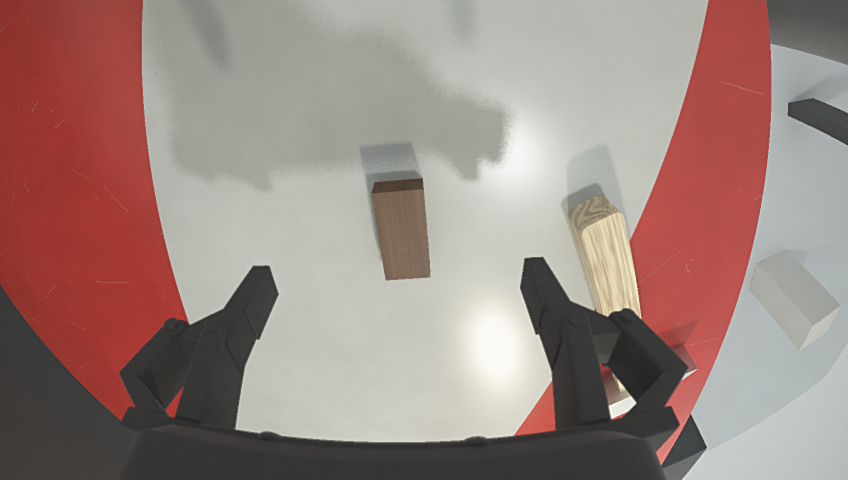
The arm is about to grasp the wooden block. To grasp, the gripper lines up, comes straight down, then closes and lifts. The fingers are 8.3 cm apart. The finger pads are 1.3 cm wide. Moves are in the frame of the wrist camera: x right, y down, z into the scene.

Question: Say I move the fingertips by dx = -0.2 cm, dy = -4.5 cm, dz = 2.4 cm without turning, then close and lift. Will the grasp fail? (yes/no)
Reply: yes

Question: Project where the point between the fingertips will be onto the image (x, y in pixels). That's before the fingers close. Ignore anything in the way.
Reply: (395, 156)

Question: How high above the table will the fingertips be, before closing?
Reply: 0.8 cm

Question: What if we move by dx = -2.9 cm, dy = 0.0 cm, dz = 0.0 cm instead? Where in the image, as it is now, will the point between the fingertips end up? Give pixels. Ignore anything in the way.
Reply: (308, 276)

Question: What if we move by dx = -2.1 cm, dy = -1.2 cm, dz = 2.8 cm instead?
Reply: (348, 240)

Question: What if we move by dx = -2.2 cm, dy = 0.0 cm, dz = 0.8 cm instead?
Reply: (333, 276)

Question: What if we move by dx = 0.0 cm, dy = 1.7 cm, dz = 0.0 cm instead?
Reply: (395, 328)
